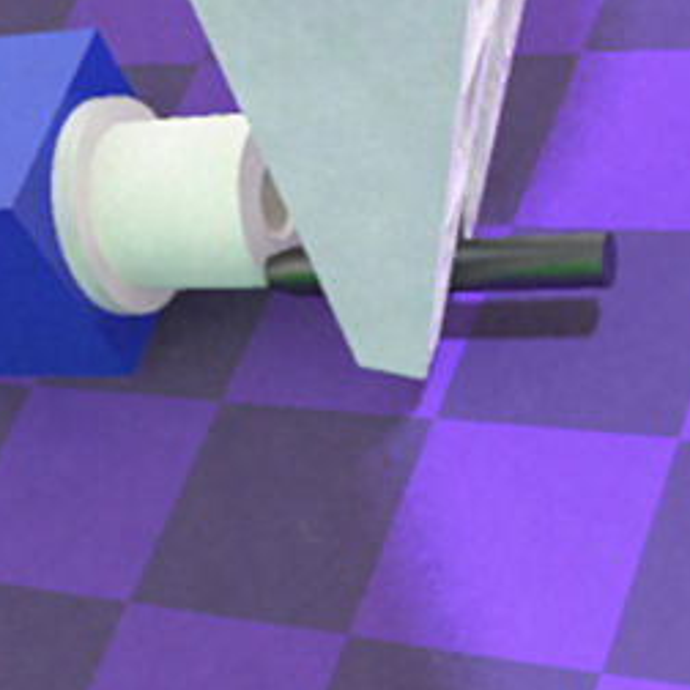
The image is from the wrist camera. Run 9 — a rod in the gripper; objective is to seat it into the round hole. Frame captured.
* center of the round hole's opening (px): (278, 201)
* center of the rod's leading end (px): (272, 272)
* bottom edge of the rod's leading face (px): (273, 290)
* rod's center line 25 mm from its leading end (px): (561, 262)
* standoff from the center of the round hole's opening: 0.2 mm
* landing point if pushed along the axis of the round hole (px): (270, 272)
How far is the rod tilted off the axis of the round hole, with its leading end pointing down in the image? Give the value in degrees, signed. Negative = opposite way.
0
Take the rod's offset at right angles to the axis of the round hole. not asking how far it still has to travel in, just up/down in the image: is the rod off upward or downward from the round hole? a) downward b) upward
a
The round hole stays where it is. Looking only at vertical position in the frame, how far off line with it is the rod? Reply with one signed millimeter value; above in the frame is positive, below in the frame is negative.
-5.5 mm
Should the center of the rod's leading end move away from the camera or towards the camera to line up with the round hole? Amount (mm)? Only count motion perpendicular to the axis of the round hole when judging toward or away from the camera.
away, 2.2 mm
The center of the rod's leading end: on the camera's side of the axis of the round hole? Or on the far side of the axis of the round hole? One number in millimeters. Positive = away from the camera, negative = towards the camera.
-2.2
